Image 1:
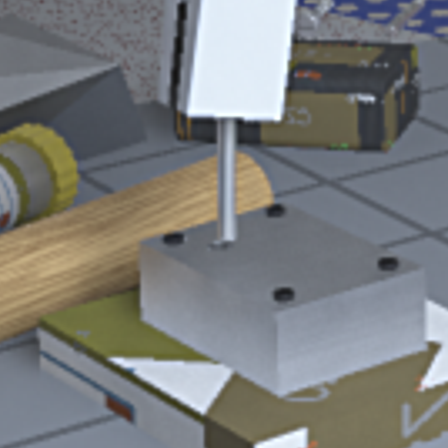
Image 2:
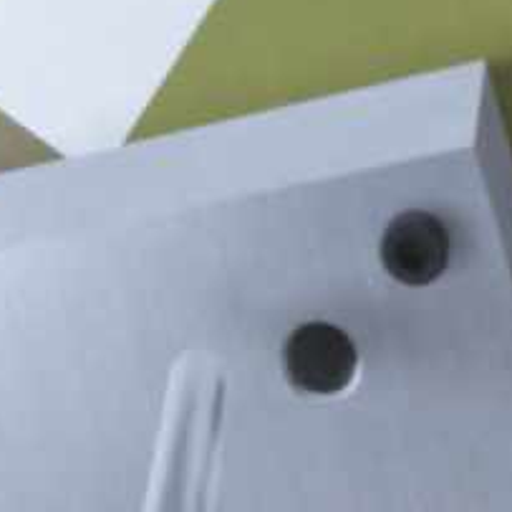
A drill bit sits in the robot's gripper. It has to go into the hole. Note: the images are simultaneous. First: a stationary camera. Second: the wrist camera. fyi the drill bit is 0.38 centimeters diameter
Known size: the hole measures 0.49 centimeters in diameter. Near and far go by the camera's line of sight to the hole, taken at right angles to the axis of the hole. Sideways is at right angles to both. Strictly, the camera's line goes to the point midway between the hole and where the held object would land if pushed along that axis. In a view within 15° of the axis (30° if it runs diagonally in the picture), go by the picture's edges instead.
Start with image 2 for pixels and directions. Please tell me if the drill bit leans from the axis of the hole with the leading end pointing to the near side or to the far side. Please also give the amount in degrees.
near side, 1°

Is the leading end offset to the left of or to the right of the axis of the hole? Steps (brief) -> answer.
Leading end at (200, 371), hole at (320, 361)
Gap along the axis ≈ 3.8 mm
Pushed straight in, it lands at (216, 340)
Its miss has a component of 105.2 px left
Scale that way ≈ 15.02 px/mm
Offset = 105.2 / 15.02 = 7.0 mm
Answer: left

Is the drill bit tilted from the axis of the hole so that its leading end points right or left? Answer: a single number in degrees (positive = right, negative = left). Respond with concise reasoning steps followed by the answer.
Leading end at (200, 371)
10 mm back along its center line: (182, 486)
If it were straight, that would be at (153, 469)
The difference has a component of 33.3 px right
At about 17.78 px/mm, that's 33.3 / 17.78 = 1.9 mm
Its tail end leans asin(1.9 / 10) = 11° that way, so its leading end points left
Answer: -11
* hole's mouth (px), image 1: (220, 245)
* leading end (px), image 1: (226, 239)
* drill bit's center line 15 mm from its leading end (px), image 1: (226, 168)
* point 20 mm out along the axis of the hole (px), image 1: (217, 155)
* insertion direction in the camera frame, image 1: [0.01, 0.98, 0.20]
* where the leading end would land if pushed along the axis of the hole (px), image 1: (226, 256)
